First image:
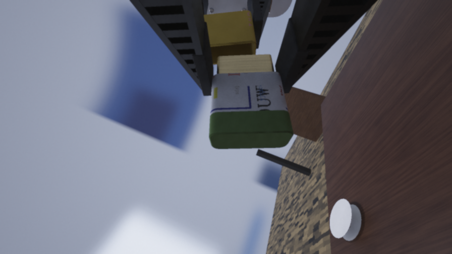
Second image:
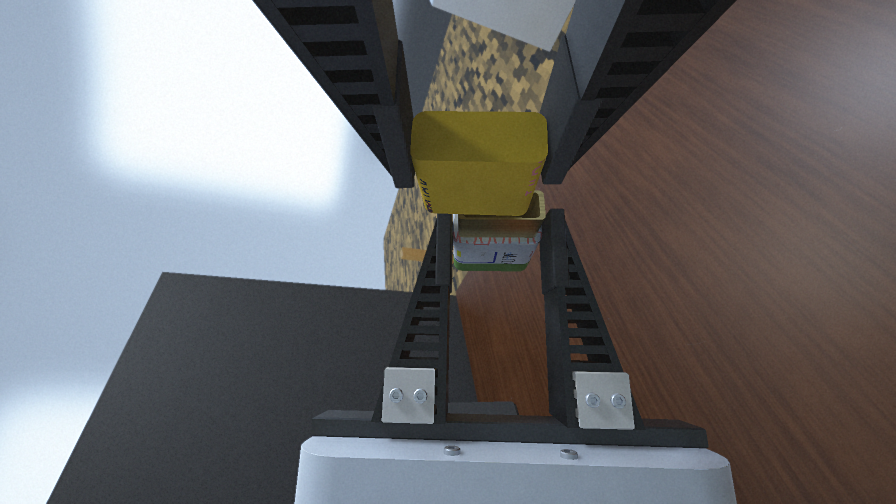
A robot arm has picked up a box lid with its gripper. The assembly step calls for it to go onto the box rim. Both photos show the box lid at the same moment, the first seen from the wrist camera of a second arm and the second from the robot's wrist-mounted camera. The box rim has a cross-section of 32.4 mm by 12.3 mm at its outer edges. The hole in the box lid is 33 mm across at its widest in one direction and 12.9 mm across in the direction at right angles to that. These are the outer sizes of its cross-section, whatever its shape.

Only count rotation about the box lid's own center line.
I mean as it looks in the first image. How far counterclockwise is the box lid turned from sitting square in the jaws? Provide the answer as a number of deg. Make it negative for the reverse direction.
5
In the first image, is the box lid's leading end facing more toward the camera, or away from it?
Toward
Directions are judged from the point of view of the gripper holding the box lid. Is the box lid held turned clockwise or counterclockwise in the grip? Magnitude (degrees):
Clockwise, 5 degrees
